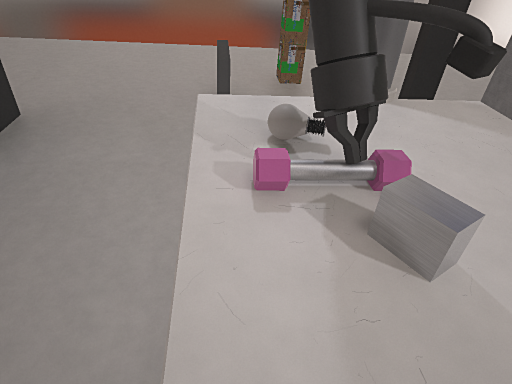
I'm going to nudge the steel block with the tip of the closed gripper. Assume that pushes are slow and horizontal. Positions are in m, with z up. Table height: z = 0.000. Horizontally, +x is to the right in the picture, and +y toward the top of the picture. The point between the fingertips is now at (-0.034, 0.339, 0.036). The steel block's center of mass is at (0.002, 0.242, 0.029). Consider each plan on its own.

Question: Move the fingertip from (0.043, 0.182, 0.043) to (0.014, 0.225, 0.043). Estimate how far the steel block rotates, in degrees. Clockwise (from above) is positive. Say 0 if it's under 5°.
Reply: 0

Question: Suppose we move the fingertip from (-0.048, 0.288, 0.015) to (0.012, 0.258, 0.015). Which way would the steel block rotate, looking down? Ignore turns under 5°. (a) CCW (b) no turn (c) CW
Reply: c

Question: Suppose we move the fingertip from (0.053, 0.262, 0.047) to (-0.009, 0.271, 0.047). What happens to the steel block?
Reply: It slides, and turns counterclockwise by about 30° (seen from above).

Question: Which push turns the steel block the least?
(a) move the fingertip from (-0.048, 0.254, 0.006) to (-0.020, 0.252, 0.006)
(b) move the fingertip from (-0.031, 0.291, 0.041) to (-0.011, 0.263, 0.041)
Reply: (b)
